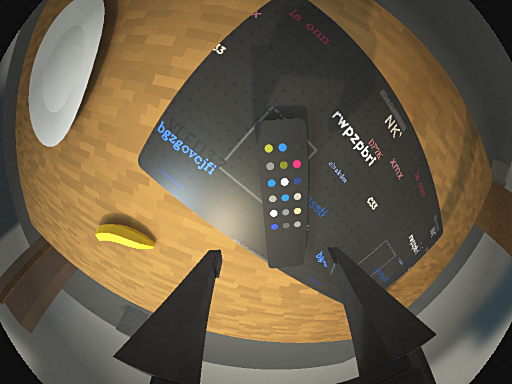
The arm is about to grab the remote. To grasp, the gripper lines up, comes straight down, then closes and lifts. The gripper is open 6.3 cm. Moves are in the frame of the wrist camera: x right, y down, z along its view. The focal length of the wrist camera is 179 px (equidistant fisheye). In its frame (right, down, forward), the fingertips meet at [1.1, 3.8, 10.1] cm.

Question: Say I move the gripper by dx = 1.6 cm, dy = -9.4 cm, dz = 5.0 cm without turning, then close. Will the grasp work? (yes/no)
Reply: yes

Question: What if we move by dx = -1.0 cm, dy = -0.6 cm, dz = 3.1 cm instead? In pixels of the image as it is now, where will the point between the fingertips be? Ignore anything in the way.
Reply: [257, 234]

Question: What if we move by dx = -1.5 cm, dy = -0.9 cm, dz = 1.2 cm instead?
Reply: [250, 235]
